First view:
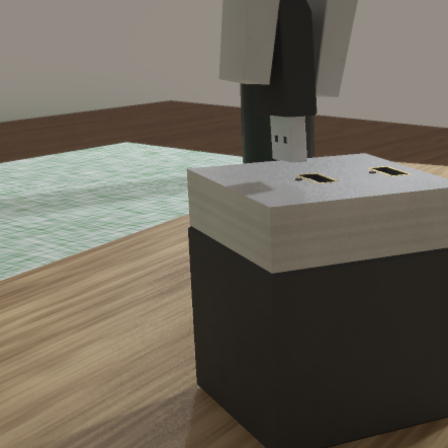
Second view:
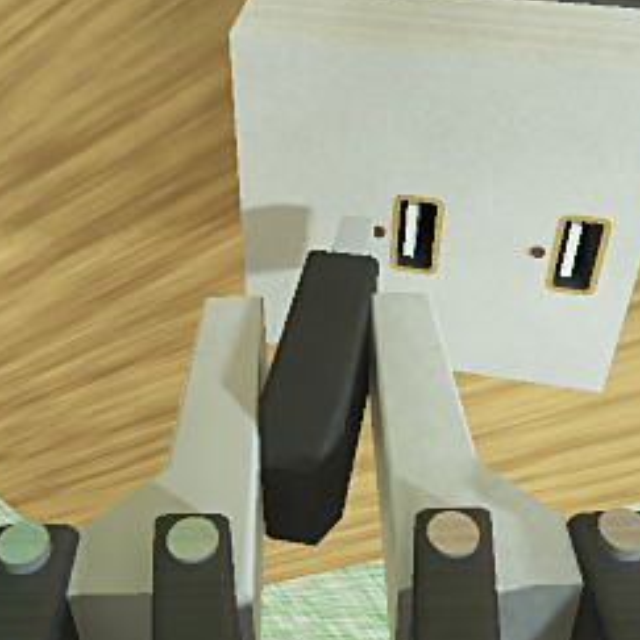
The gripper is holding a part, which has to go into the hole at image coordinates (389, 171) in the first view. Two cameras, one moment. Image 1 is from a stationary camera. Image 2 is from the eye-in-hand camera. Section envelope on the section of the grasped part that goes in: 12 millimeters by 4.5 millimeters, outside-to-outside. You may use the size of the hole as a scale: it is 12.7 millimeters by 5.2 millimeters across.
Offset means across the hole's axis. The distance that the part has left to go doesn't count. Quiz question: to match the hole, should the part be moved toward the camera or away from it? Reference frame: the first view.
Away from it
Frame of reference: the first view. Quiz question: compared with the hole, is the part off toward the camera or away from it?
Toward it
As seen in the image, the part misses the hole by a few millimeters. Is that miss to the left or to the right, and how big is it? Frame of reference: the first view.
To the left, 27.1 mm
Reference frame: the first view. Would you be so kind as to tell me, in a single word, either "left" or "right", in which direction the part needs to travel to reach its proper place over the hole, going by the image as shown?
right
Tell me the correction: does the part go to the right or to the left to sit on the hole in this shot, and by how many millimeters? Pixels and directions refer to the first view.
To the right, 27.1 millimeters
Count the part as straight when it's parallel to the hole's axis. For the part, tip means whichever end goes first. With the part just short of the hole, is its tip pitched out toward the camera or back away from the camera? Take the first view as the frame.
Out toward the camera
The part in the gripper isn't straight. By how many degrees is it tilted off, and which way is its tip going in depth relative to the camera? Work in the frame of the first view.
3°, tip toward the camera
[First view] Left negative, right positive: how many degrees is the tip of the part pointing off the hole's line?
2°
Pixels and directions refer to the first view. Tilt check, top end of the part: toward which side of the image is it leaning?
Left
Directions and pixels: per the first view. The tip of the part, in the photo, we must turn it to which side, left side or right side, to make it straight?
left
